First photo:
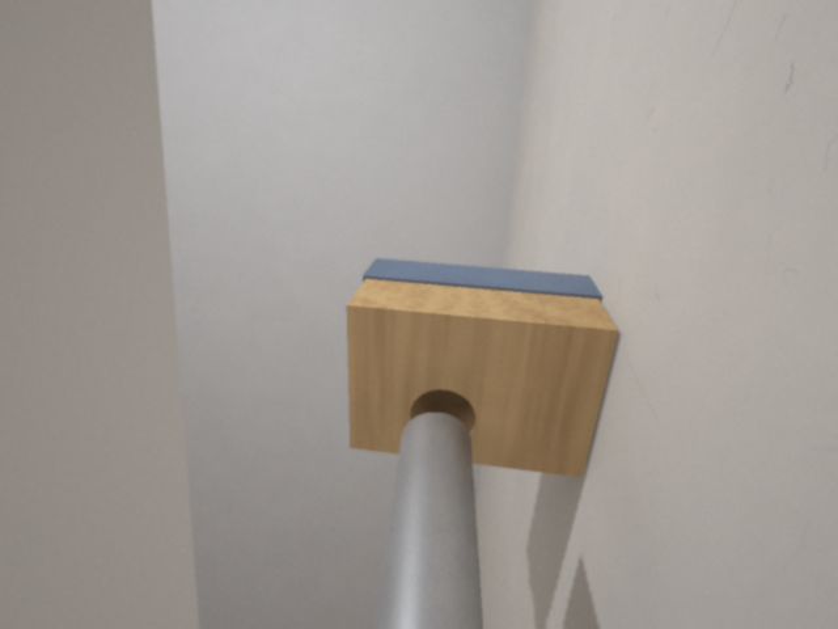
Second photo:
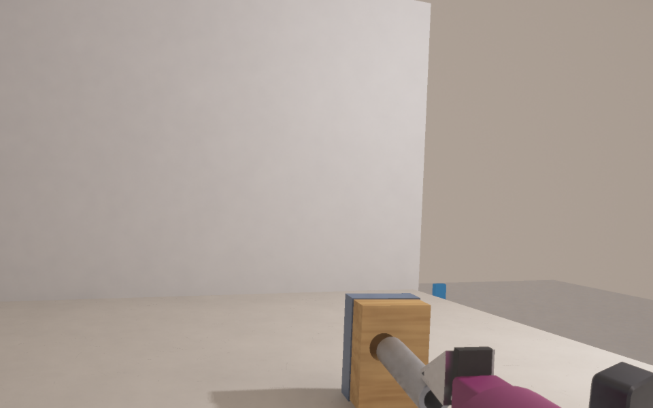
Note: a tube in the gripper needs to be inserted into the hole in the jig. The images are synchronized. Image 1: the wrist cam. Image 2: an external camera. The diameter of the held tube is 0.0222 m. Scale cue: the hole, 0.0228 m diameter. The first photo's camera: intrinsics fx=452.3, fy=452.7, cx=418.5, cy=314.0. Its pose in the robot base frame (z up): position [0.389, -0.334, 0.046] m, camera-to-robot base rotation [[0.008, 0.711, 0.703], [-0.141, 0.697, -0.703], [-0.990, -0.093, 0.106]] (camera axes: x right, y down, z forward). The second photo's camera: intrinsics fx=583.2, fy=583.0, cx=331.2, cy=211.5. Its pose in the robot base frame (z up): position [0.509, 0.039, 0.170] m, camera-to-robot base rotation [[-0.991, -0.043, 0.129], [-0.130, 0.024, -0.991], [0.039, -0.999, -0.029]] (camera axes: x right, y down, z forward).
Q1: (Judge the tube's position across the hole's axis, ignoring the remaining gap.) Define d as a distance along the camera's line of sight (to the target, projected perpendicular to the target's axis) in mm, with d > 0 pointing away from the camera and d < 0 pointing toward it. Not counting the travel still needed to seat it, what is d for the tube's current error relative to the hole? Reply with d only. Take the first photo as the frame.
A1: -0.9
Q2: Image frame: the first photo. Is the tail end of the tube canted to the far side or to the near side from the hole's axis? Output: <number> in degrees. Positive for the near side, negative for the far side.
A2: -1
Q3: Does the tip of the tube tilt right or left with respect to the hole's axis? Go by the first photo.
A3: left
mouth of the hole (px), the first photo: x=442, y=417
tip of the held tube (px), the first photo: x=436, y=441
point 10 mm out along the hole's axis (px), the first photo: x=439, y=436
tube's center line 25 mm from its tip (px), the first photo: x=433, y=503
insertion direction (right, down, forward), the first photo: [0.13, -0.40, 0.91]
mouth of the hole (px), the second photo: x=383, y=347
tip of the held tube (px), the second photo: x=390, y=350
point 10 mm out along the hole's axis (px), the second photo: x=387, y=350
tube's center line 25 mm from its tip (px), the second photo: x=401, y=362
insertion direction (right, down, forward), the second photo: [-0.23, -0.04, 0.97]
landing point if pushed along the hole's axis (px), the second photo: x=384, y=346
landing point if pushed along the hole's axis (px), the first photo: x=440, y=415
